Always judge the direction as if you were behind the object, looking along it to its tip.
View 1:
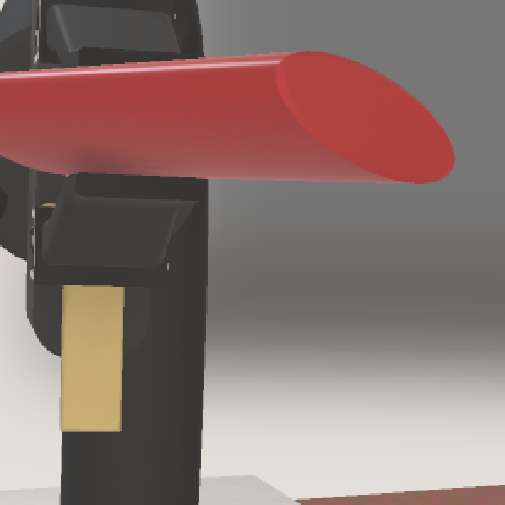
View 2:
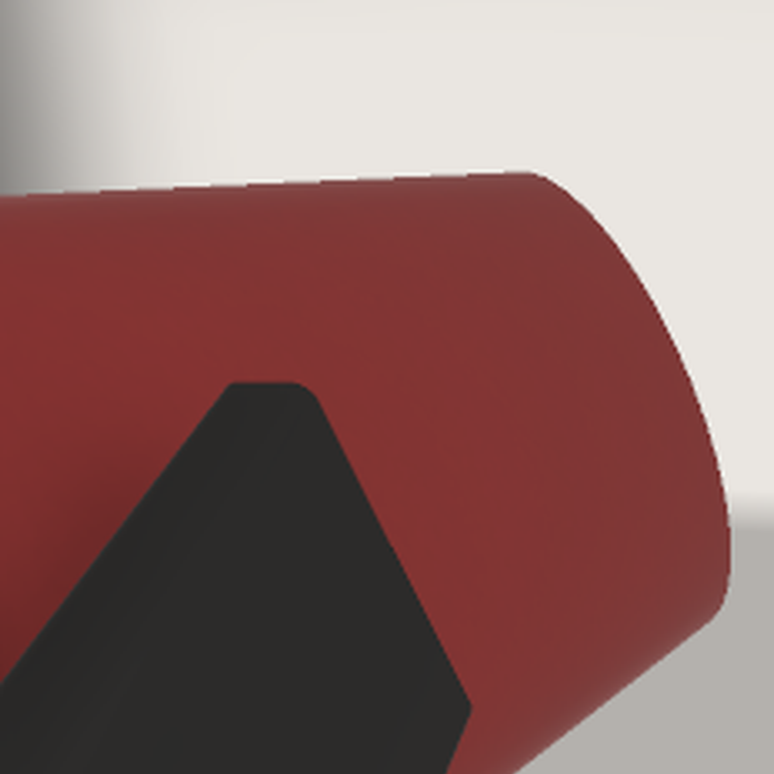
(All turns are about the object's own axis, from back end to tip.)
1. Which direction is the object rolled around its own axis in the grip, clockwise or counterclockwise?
Counterclockwise
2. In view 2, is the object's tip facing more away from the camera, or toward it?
Away
